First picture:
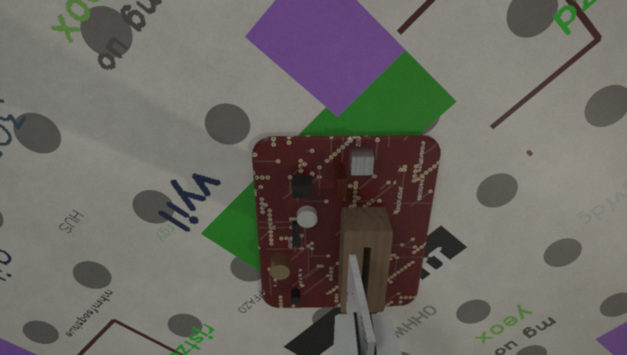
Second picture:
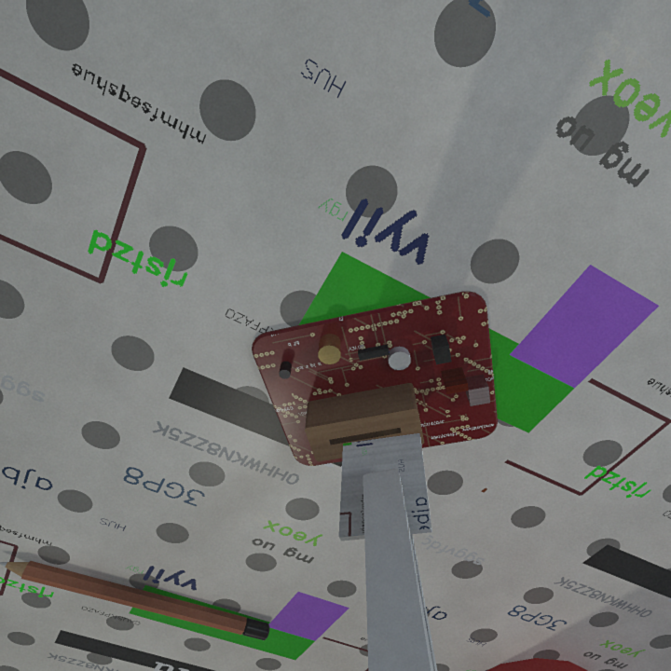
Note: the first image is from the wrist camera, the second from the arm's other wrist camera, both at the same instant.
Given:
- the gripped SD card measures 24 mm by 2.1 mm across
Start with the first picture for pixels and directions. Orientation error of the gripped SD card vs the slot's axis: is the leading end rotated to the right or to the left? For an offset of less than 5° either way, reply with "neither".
neither

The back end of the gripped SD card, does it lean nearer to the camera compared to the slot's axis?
No

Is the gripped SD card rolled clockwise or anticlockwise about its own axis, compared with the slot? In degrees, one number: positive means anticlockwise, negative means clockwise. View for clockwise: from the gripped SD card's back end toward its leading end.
0

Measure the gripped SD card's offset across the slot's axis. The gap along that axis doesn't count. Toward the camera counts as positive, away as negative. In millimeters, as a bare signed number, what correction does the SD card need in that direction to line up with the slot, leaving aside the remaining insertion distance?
-7.2
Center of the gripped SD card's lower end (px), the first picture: (350, 281)
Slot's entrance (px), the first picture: (365, 274)
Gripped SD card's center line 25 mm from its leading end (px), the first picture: (363, 347)
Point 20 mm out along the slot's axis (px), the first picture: (373, 318)
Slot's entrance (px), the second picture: (364, 436)
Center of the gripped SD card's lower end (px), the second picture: (381, 440)
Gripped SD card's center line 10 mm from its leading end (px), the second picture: (382, 466)
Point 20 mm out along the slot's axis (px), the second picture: (367, 483)
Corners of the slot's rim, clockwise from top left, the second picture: (328, 439), (400, 427), (401, 432), (330, 444)
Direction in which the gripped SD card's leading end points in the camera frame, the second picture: [0.05, -0.59, 0.81]
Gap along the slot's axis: 9.8 mm
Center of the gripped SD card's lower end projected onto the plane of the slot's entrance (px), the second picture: (379, 418)
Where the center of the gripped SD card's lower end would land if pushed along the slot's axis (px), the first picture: (347, 261)
